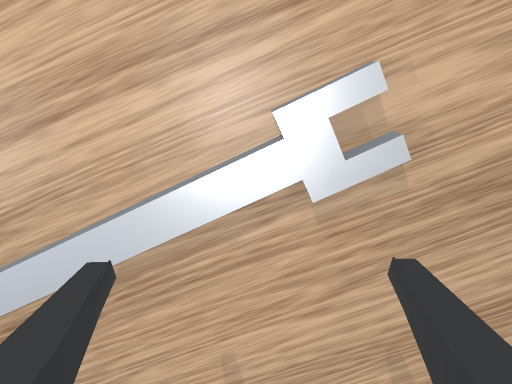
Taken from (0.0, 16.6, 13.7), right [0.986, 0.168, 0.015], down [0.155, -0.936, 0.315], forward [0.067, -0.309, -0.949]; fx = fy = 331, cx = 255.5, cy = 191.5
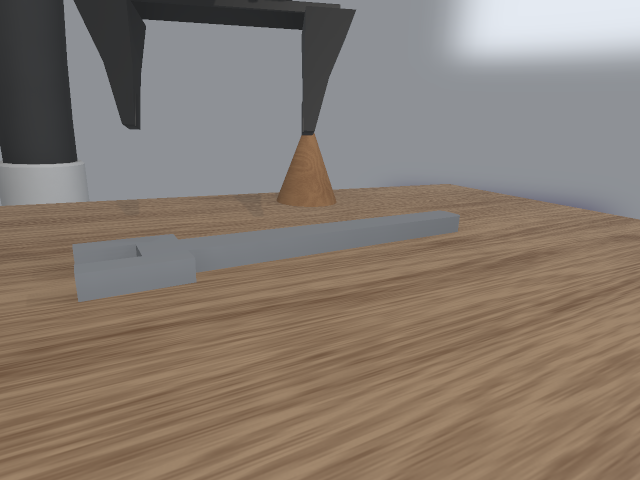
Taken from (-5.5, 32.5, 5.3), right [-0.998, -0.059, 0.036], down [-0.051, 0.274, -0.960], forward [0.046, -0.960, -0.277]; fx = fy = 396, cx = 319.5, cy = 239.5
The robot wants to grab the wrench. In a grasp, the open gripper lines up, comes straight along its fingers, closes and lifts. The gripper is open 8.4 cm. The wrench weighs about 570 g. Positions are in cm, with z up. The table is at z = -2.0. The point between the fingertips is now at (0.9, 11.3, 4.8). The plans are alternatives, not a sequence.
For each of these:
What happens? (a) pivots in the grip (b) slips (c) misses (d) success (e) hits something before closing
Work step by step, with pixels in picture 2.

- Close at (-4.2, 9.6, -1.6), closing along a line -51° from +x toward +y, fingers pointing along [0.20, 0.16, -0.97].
Open fingertips: (281, 228) and (363, 263)
Their height above the table: 0.4 cm
Way in: clear.
The fingers overlap it by 0.9 cm from their tips.
Width at the pads: 2.1 cm
Once gripped, the pads press on it about 5° from head-on.
Weight: about 570 g
Center of mass: (295, 241)
The pads can hold that.
Answer: d

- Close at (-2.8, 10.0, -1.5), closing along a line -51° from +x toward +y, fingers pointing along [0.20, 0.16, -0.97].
Open fingertips: (260, 227) and (336, 263)
Their height above the table: 0.5 cm
Way in: clear.
The fingers overlap it by 0.8 cm from their tips.
Width at the pads: 2.1 cm
Once gripped, the pads press on it head-on.
Weight: about 570 g
Center of mass: (295, 241)
The pads can hold that.
Answer: d

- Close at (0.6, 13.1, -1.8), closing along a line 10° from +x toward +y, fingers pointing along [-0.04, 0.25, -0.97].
Open fingertips: (138, 262) and (301, 261)
Their height above the table: 0.2 cm
Way in: a finger hits the wrench at (140, 240).
Answer: e

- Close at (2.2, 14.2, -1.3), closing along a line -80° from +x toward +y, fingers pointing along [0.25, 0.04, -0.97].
Open fingertips: (199, 234) and (162, 290)
Their height above the table: 0.7 cm
Way in: clear.
The fingers overlap it by 0.6 cm from their tips.
Width at the pads: 4.0 cm
Once gripped, the pads press on it about 25° from head-on.
Weight: about 570 g
Center of mass: (295, 241)
That's more twist than the pads can resist.
Answer: a

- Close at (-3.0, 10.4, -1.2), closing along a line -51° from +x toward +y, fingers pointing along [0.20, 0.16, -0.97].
Open fingertips: (262, 224) and (340, 260)
Their height above the table: 0.8 cm
Way in: clear.
The fingers overlap it by 0.5 cm from their tips.
Width at the pads: 2.1 cm
Once gripped, the pads press on it head-on.
Weight: about 570 g
Center of mass: (295, 241)
The pads can hold that.
Answer: d

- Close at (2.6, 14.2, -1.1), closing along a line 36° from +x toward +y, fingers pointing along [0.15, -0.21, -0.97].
Open fingertips: (78, 266) and (254, 243)
Their height above the table: 0.9 cm
Way in: a finger hits the wrench at (257, 240).
Answer: e

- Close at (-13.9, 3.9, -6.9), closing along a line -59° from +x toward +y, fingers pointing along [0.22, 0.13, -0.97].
Open fingertips: (409, 276) and (490, 318)
Their height above the table: -4.9 cm
Way in: a finger hits the table at (518, 248).
Answer: e

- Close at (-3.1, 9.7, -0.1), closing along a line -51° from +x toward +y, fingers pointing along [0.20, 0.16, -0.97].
Open fingertips: (266, 206) and (345, 236)
Their height above the table: 1.9 cm
Way in: clear.
Between the pads: nothing. They close 0.6 cm short of it.
Answer: c
